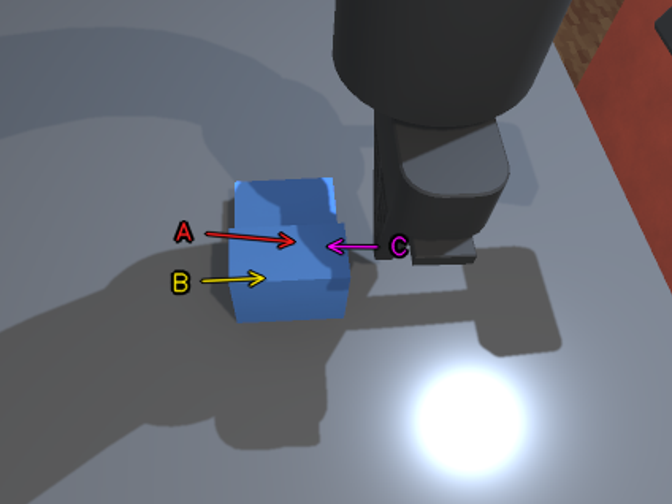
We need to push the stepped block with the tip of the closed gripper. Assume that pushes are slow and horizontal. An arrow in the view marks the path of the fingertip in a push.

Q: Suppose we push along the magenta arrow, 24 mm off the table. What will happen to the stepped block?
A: It slides along with almost no turn.
